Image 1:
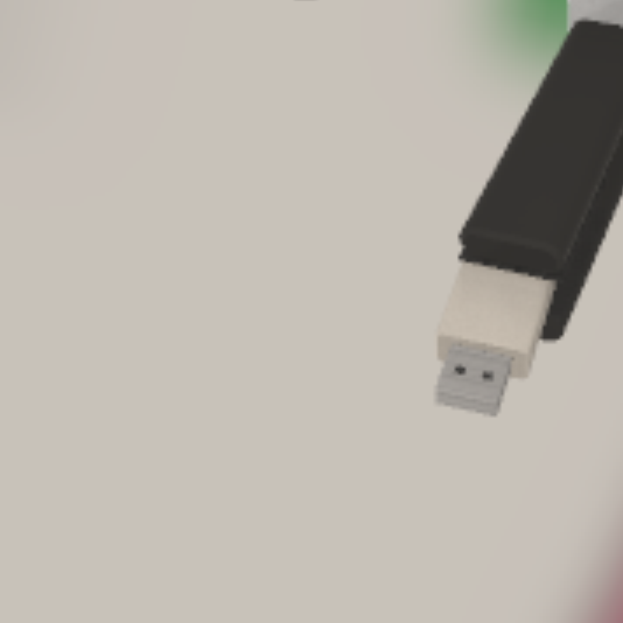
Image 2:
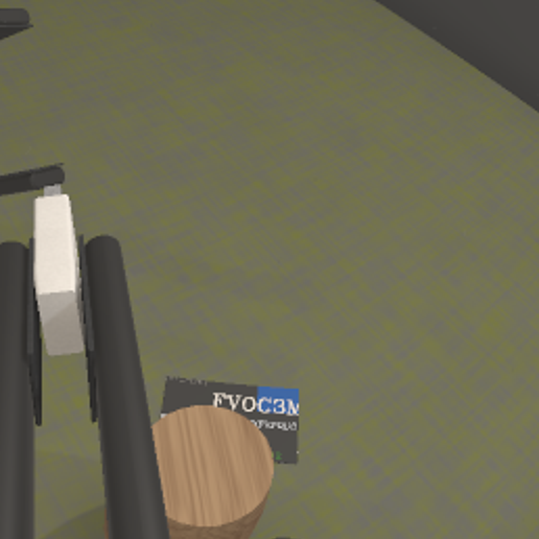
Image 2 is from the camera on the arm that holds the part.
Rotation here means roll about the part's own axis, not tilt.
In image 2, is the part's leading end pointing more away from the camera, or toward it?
Away
